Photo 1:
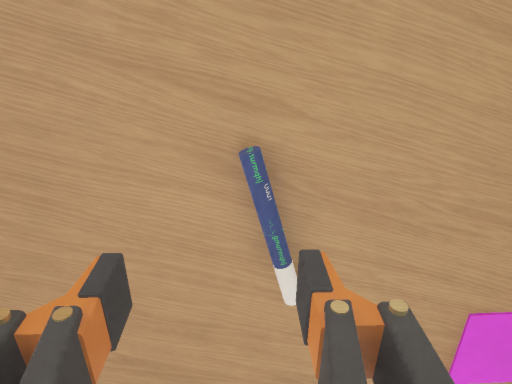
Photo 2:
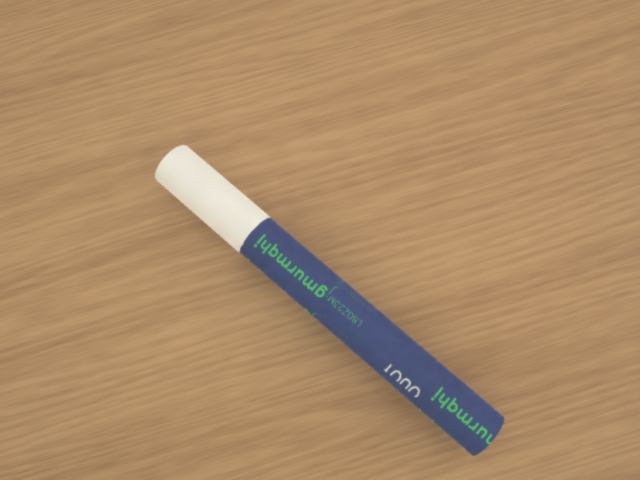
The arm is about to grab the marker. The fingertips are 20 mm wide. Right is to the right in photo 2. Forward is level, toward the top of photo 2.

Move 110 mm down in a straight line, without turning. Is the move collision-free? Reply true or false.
true
